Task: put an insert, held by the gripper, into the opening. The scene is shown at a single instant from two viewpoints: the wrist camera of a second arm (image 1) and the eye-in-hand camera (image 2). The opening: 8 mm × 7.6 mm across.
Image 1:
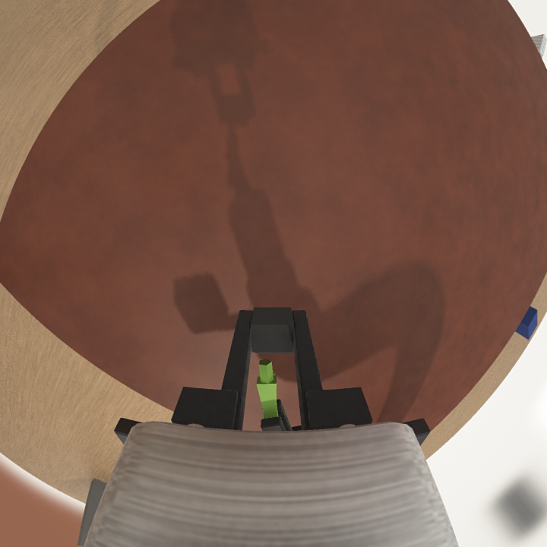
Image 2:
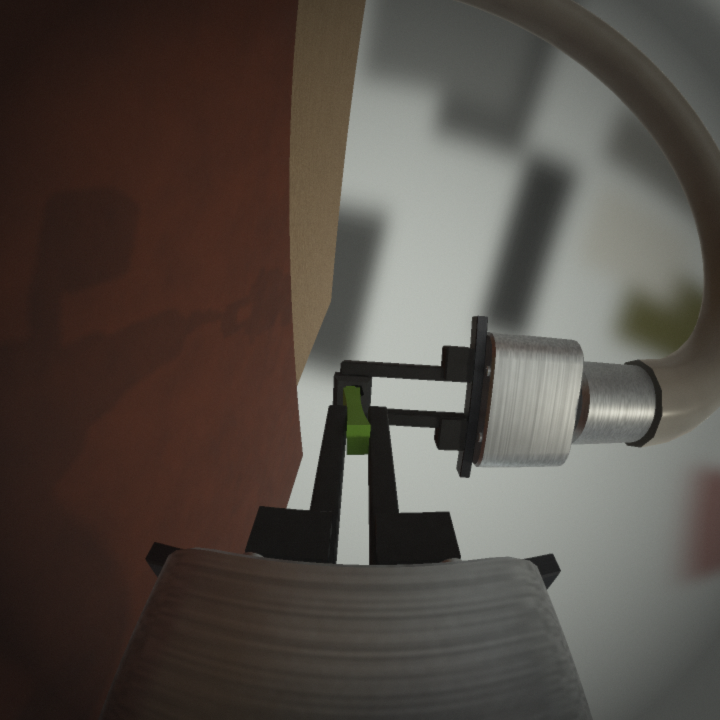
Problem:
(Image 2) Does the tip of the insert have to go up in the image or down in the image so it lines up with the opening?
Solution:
down
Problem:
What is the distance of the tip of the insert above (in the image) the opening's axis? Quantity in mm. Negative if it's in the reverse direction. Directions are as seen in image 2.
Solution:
2.3
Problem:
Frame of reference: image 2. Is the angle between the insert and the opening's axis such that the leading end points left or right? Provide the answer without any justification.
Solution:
left
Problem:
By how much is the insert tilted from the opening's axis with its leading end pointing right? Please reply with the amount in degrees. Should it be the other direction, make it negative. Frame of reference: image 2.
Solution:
-4
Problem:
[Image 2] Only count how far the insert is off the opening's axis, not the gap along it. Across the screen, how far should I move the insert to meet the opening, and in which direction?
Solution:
2.8 mm to the right
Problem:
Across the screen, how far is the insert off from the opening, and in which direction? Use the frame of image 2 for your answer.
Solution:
2.8 mm to the left
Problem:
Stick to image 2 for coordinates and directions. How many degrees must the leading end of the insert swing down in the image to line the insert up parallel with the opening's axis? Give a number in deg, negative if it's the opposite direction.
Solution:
5
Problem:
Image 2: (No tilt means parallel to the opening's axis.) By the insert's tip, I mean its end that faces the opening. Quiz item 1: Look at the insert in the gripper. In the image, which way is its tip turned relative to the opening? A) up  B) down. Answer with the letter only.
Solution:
A
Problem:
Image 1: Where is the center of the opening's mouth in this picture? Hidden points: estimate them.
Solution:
x=268, y=347
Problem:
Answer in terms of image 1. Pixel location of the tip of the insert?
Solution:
x=264, y=362
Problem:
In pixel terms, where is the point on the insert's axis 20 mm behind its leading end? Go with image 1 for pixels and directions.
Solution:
x=268, y=392
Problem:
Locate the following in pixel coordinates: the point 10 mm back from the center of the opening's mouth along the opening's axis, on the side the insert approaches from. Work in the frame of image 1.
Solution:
x=268, y=364
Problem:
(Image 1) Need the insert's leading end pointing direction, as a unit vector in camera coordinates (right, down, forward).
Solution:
[-0.08, -0.98, -0.19]
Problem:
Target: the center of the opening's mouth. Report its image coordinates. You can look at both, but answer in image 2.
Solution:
x=356, y=391
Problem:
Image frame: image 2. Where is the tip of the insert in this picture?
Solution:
x=350, y=391
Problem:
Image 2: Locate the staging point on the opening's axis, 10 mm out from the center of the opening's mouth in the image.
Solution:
x=356, y=396
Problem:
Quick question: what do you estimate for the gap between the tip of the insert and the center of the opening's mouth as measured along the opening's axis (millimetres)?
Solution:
10.7
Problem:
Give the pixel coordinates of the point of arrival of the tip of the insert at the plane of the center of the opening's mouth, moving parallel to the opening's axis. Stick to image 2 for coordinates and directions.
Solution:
x=350, y=387
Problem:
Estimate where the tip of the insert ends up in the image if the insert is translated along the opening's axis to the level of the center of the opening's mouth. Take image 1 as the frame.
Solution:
x=264, y=344
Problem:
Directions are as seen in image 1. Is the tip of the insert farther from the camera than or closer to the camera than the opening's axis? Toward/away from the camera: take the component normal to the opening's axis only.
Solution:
farther
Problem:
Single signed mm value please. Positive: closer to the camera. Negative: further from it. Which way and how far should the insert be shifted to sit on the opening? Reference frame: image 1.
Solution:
3.0
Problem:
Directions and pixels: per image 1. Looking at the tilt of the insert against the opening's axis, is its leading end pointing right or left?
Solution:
left
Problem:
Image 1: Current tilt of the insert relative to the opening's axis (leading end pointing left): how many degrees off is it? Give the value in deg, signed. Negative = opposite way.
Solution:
4
